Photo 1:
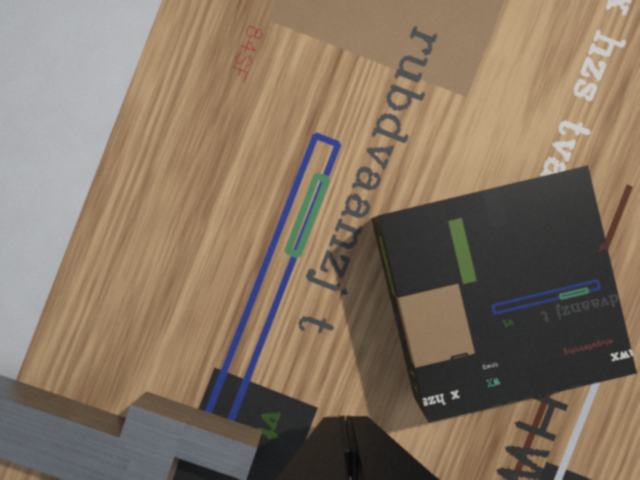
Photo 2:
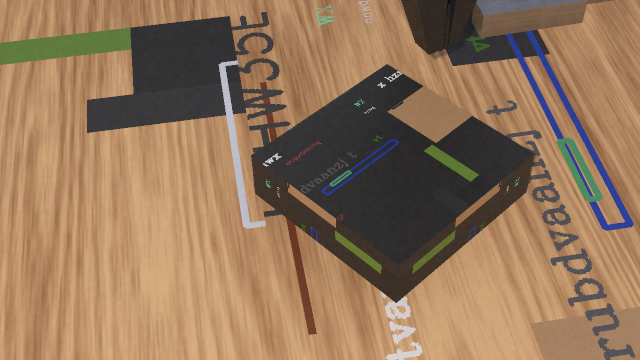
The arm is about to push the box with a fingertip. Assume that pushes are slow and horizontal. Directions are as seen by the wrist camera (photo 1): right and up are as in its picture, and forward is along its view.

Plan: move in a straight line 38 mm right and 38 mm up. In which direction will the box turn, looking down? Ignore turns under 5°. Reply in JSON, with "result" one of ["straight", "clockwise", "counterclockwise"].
{"result": "straight"}

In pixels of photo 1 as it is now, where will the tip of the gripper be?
(455, 319)
